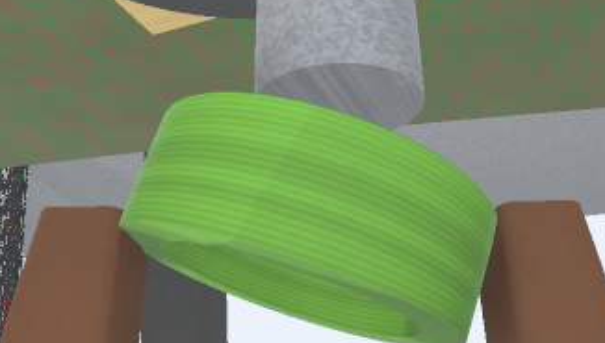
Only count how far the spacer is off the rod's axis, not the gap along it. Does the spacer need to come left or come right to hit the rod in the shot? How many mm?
Right, 1.6 mm
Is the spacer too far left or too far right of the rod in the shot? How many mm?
Left, 1.6 mm
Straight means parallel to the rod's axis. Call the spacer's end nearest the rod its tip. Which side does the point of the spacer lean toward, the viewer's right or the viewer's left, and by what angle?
The viewer's right, 18.9°
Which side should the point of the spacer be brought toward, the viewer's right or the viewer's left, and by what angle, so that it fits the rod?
The viewer's left, 18.9°
